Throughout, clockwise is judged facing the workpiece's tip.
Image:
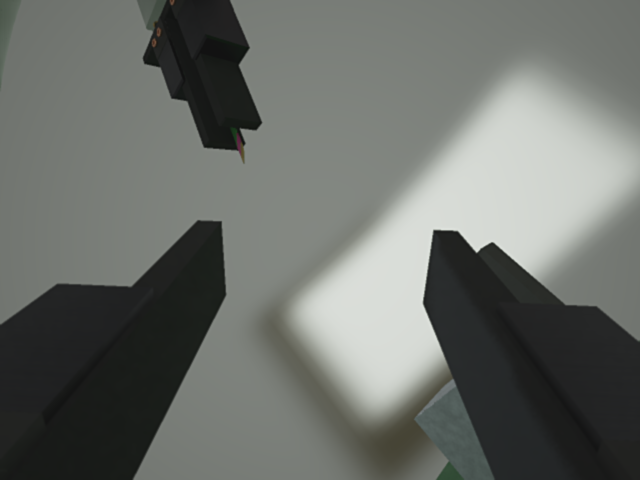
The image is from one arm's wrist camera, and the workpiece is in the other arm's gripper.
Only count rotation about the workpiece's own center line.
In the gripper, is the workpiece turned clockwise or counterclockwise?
counterclockwise

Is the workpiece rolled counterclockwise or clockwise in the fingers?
counterclockwise
